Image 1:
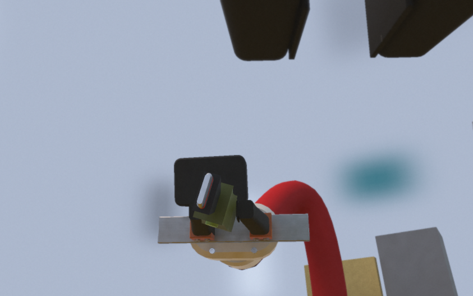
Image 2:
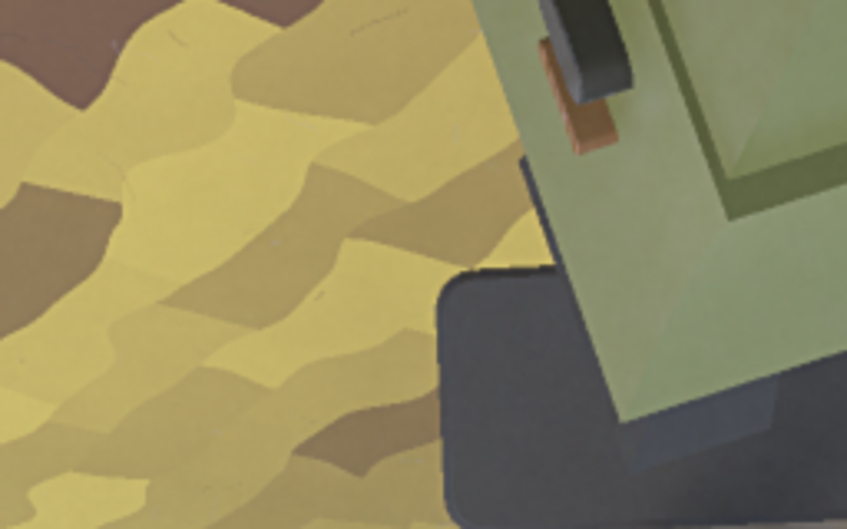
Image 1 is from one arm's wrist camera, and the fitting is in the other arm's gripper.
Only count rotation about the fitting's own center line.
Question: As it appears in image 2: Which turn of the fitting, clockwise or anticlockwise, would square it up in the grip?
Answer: Clockwise
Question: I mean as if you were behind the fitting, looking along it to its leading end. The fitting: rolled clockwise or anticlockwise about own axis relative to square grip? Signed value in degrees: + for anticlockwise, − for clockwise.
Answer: 17
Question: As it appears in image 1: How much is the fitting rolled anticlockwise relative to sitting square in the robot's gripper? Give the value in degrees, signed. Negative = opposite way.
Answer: -17
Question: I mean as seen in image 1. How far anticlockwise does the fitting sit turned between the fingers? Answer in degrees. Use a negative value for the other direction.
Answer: -17
